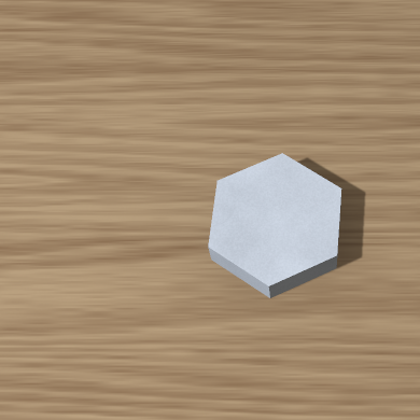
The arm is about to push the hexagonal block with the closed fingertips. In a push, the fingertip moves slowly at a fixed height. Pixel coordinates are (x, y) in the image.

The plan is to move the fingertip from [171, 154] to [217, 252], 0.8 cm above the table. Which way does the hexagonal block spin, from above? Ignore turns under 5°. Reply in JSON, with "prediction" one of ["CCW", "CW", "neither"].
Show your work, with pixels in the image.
In the image, it goes mostly down.
The center of mass is at [276, 224].
The push's line passes left of the center of mass.
Pushing down, left of the center of mass, turns it counterclockwise.
Answer: {"prediction": "CCW"}
